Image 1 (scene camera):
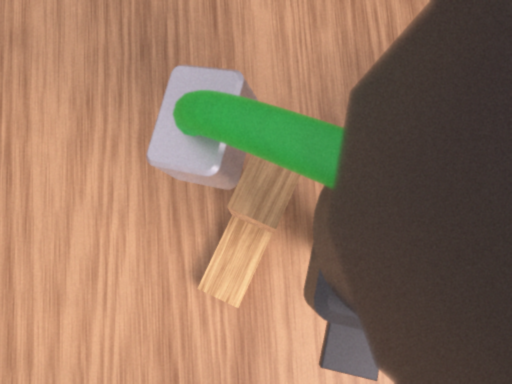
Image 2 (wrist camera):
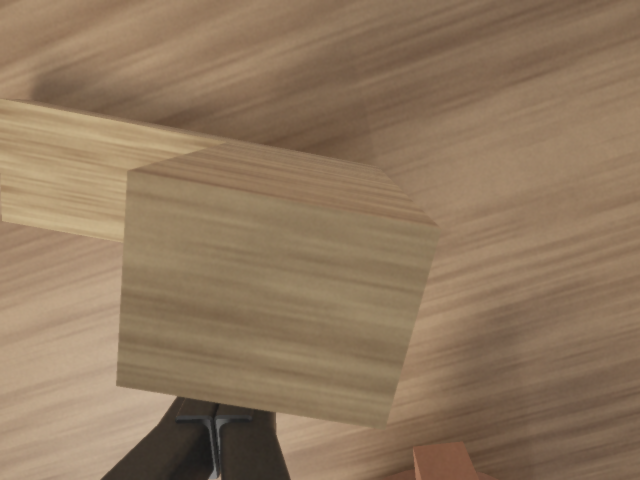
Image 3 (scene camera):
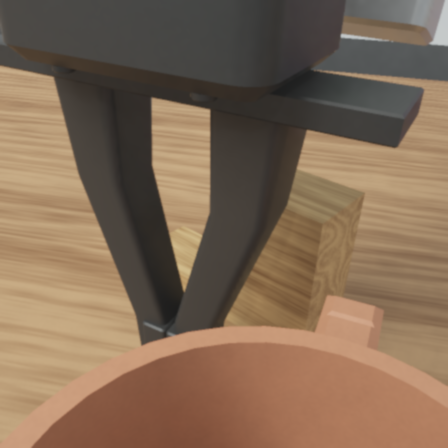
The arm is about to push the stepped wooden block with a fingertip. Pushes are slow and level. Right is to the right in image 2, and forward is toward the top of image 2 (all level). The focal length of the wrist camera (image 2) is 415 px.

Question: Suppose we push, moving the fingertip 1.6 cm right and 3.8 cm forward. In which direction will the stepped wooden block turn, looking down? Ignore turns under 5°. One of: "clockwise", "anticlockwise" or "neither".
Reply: anticlockwise
